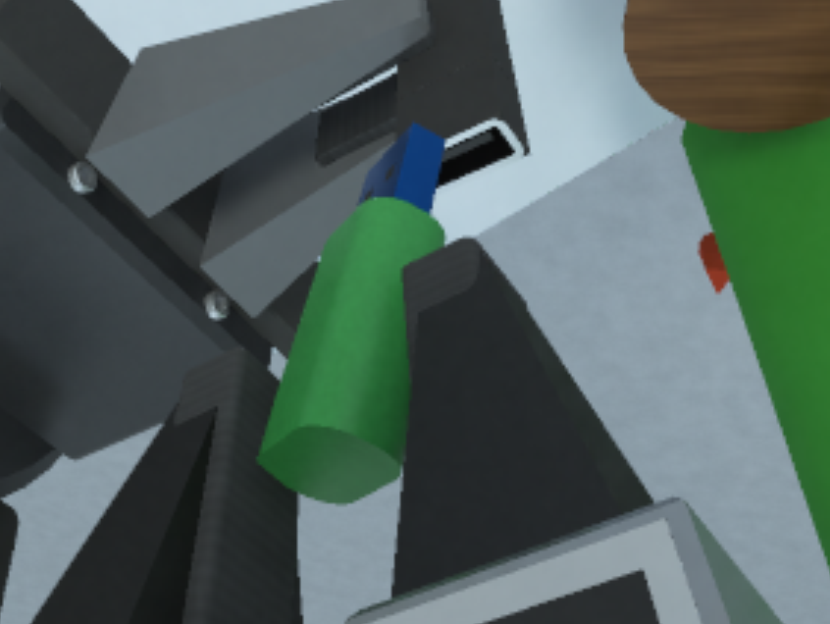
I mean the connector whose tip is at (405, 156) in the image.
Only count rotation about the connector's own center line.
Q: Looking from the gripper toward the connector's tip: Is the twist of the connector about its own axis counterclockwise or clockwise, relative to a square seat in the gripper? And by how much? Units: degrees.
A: 28° counterclockwise
